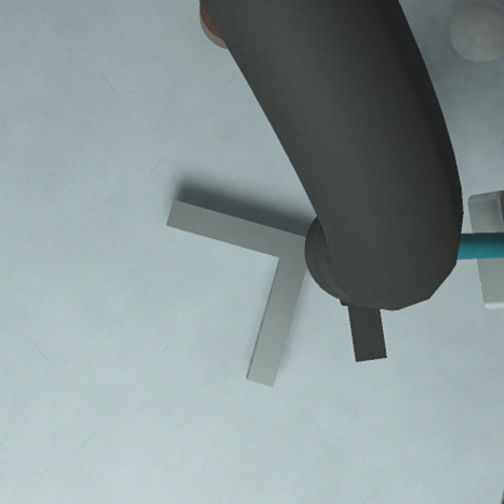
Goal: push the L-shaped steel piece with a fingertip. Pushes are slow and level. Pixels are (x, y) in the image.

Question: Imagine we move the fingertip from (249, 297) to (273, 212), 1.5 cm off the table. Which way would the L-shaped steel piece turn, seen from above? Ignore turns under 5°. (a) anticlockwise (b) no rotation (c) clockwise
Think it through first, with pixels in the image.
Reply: In the image, it goes mostly up.
The center of mass is at (256, 273).
The push's line passes through the center of mass.
Pushing up, through the center of mass, slides it with almost no turn.
Answer: b
